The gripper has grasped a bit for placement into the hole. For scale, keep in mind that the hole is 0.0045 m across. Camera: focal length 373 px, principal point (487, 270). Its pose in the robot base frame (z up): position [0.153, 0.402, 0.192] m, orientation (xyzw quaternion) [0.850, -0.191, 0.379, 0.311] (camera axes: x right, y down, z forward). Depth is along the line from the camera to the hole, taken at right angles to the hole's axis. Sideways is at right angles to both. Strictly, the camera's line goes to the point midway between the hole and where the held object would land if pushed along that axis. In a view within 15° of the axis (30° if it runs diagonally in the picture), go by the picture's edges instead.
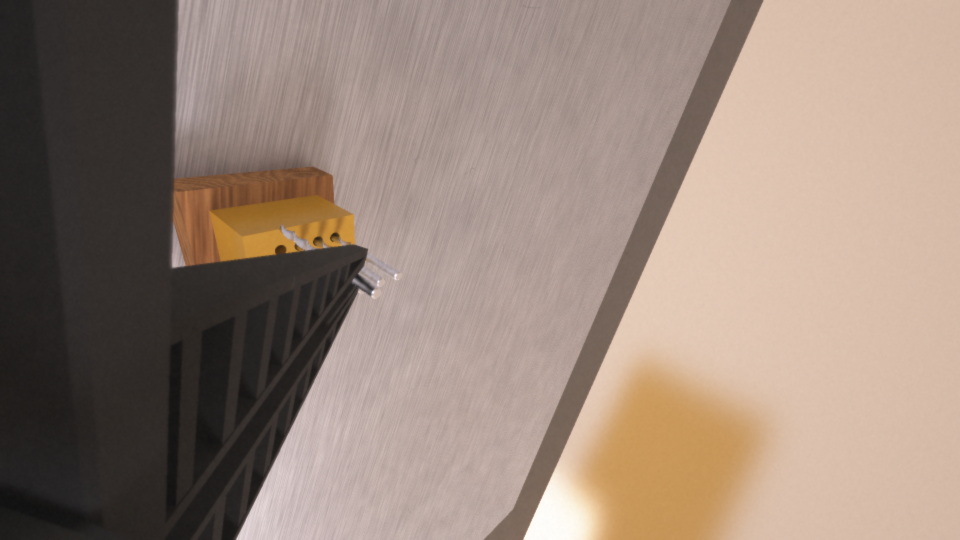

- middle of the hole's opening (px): (280, 250)
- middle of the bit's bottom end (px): (281, 228)
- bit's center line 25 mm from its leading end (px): (316, 252)
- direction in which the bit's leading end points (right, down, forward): [-0.76, -0.38, 0.52]
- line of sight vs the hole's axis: 33°
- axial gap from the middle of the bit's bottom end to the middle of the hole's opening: 5 mm
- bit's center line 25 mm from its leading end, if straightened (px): (316, 252)
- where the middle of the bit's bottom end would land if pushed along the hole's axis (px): (275, 224)
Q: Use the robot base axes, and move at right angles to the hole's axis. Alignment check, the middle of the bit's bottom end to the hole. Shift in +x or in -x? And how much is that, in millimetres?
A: 3 mm -x
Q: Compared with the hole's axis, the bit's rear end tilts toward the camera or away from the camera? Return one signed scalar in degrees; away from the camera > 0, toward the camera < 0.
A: 0
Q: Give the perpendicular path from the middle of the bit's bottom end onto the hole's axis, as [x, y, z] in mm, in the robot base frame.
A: [-3.2, -10.5, 0.0]
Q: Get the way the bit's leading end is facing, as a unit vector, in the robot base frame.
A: [0.00, 0.00, -1.00]
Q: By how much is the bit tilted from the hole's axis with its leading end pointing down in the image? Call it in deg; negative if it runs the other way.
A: 0
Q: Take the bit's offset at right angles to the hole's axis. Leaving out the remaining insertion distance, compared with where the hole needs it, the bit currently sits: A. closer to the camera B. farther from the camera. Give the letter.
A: A
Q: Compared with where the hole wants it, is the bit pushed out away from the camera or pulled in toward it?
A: Pulled in
